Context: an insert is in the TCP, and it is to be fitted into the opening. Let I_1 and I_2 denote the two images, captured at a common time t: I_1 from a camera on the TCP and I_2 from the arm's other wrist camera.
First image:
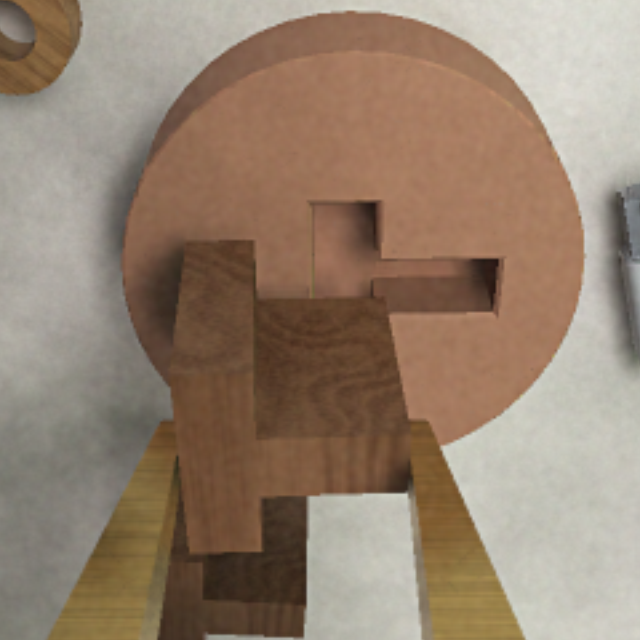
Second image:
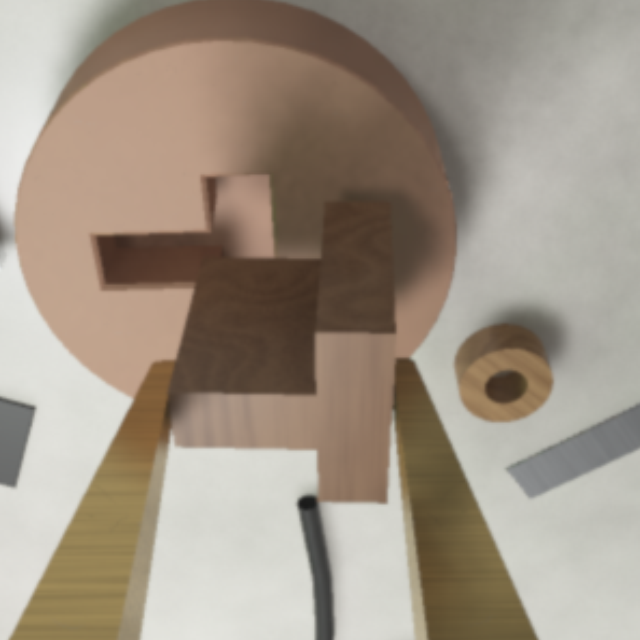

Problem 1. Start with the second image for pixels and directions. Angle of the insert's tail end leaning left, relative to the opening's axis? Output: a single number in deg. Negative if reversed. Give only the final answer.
3
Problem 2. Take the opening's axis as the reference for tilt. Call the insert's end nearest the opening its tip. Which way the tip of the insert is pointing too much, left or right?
It points too much to the right.
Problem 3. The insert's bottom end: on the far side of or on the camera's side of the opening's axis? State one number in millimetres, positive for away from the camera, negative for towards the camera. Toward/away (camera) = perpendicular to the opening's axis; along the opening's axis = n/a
-5
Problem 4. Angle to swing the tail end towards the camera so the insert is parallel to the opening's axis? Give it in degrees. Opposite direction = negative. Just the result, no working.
0
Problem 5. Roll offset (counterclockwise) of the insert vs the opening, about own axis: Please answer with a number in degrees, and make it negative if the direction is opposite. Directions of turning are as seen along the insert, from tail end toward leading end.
-1
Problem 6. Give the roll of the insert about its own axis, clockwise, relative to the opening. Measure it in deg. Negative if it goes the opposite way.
1
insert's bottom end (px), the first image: (289, 325)
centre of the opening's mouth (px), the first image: (405, 290)
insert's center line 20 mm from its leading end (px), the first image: (291, 382)
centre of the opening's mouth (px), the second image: (186, 260)
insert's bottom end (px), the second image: (295, 283)
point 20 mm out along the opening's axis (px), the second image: (176, 310)
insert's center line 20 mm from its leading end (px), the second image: (289, 339)
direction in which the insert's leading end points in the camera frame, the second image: [0.05, -0.62, 0.78]
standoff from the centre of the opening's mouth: 12 mm
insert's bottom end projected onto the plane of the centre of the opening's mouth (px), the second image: (296, 253)
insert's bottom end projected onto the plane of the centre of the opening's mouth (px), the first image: (290, 295)
